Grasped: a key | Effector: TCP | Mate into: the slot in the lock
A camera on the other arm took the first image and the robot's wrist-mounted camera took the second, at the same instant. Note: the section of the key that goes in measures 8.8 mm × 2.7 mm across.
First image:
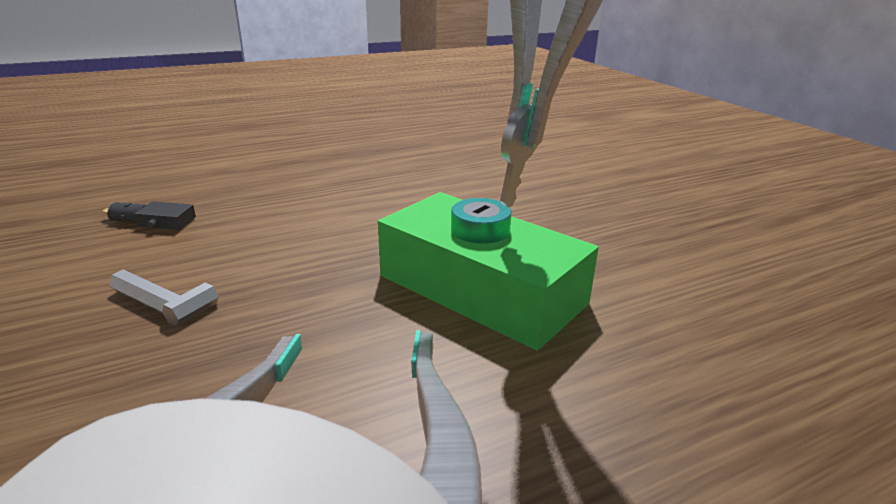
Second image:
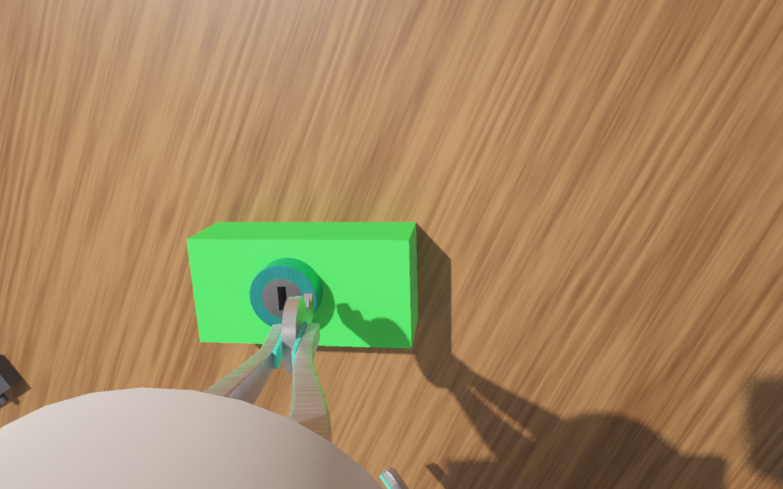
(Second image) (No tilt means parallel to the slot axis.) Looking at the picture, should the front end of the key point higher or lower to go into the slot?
higher

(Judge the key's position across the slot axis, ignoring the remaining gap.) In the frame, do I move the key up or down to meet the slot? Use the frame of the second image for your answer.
down

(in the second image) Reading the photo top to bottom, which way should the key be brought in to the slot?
Toward the bottom

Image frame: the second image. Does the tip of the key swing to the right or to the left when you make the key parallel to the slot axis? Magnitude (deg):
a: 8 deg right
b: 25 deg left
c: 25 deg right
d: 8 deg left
a

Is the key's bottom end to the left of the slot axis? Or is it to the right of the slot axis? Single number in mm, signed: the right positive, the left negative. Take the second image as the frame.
11

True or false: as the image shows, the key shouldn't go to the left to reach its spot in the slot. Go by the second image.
False

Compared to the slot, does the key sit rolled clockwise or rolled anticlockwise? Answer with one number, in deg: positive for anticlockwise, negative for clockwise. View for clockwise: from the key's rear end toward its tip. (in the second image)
0
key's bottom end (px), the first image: (507, 205)
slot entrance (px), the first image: (481, 209)
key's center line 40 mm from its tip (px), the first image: (529, 107)
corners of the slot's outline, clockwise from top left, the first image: (471, 212), (485, 204), (491, 207), (477, 214)
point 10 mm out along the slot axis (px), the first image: (482, 186)
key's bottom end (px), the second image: (310, 300)
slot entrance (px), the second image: (282, 298)
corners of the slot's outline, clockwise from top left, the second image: (276, 286), (285, 286), (287, 311), (279, 310)
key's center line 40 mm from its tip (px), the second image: (289, 350)
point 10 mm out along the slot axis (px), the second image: (273, 309)
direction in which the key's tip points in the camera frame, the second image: [0.00, -0.25, 0.97]
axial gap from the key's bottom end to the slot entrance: 5 mm
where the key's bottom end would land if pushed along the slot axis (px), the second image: (313, 295)
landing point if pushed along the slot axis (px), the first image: (506, 216)
